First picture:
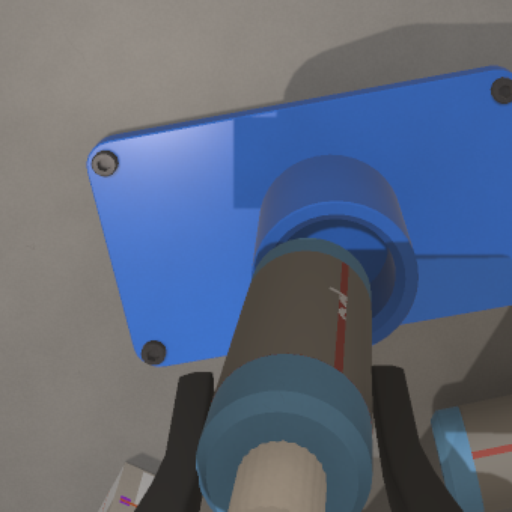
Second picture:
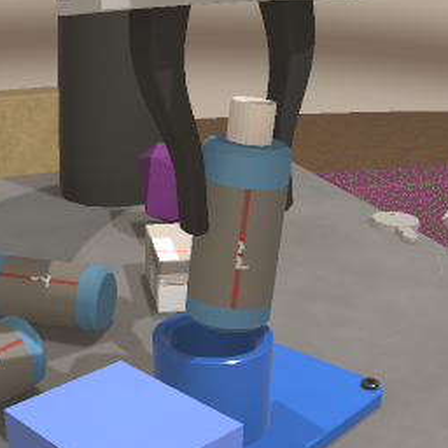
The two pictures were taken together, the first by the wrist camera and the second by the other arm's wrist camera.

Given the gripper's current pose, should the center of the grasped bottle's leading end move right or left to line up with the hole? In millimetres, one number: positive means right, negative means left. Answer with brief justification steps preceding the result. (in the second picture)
Leading end at [226, 318], hole at [213, 334]
Gap along the axis ≈ 4.0 mm
Pushed straight in, it lands at [226, 329]
Its miss has a component of 13.2 px right
Scale that way ≈ 3.21 px/mm
Offset = 13.2 / 3.21 = 4.1 mm
Final answer: -4.1

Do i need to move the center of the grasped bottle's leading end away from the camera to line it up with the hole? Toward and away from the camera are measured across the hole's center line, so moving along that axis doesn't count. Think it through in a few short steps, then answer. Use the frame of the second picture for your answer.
The second picture: leading end at [226, 318], hole at [213, 334]
The first picture: leading end at [311, 290], hole at [335, 280]
Let g be the gap along the axis, d the offset away from the second picture's camera, and s the offset to the right in the second picture
s ≈ 4.1 mm
In the second picture it looks 5.2 mm out along the axis: 0.9 g + 0.44 d = 5.2
In the first picture it looks -5.4 mm across the axis (right is positive): -0.71 d - 0.7 s = -5.4
Solving: g = 4.0 mm, d = 3.6 mm
Final answer: no

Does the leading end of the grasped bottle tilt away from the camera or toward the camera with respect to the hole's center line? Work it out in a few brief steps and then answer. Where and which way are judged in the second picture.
If it were straight, the grasped bottle would be seen about 65° from end-on
It's seen about 68° from end-on
Its rear end leans 68 - 65 = 3° away from the camera, so its leading end points toward the camera
Final answer: toward
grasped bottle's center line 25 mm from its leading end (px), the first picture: [300, 356]
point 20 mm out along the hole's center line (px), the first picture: [339, 330]
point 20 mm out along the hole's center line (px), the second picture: [214, 274]
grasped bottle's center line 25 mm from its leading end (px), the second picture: [236, 241]
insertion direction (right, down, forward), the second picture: [-0.06, 0.90, 0.44]
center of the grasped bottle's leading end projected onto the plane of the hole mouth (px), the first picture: [310, 280]
